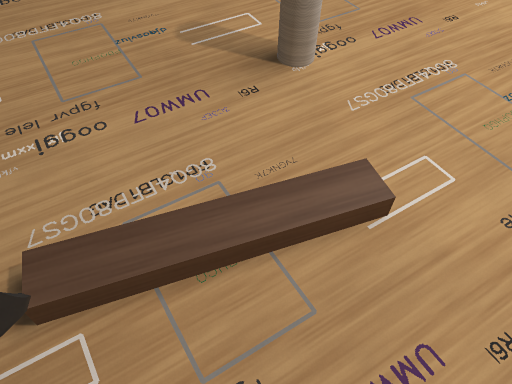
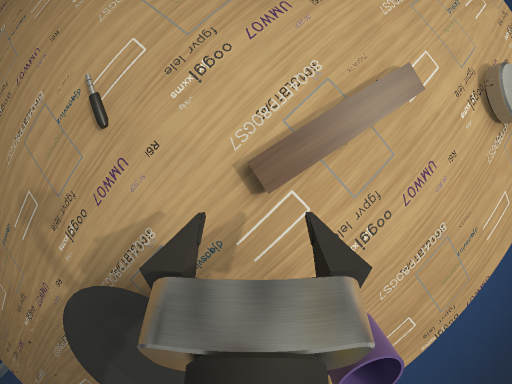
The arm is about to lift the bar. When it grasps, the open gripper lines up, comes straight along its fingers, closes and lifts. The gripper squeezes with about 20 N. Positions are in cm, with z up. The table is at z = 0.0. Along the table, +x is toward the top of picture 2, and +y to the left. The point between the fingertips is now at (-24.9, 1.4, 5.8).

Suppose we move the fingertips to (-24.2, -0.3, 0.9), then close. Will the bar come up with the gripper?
No

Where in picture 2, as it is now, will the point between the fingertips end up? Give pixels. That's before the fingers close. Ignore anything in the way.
(274, 194)
